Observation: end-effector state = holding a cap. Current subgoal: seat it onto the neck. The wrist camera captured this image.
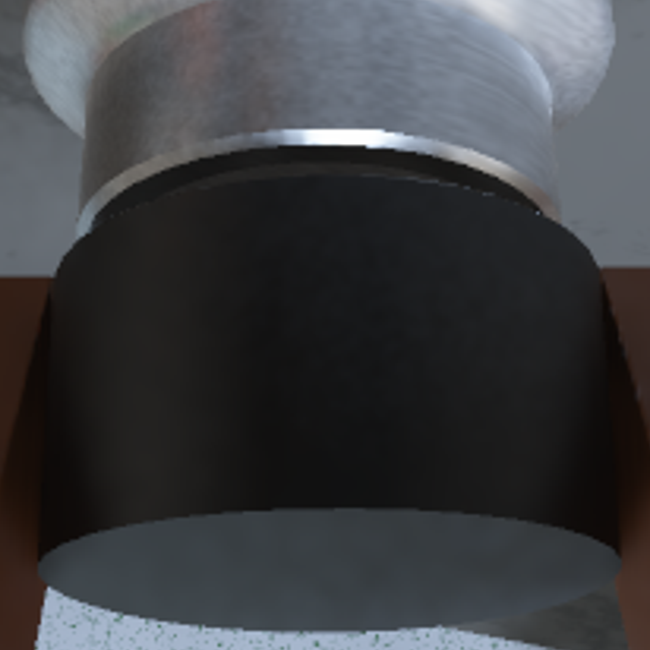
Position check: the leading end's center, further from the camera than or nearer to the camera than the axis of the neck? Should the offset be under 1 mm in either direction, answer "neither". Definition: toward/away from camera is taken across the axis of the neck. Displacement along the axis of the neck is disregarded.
neither
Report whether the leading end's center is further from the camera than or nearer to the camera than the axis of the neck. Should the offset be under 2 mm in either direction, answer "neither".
neither
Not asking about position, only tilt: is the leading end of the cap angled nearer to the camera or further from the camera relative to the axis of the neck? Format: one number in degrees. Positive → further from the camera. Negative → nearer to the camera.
0.0
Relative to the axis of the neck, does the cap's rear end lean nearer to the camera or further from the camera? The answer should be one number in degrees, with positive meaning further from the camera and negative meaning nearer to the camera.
0.0
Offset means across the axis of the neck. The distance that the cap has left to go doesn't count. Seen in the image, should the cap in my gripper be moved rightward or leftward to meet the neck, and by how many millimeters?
Leftward, 0.6 mm
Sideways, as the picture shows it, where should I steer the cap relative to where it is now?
Further left
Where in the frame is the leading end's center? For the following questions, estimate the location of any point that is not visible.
[327, 296]
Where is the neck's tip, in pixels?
[319, 254]
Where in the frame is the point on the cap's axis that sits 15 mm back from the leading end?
[328, 464]
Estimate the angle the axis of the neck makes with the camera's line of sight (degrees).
65.7
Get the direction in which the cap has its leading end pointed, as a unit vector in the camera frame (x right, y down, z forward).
[0.00, -0.91, 0.42]
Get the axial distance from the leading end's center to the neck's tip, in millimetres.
3.9
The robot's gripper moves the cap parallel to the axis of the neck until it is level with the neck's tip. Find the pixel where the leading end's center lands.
[326, 255]
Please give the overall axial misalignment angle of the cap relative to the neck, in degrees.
0.0
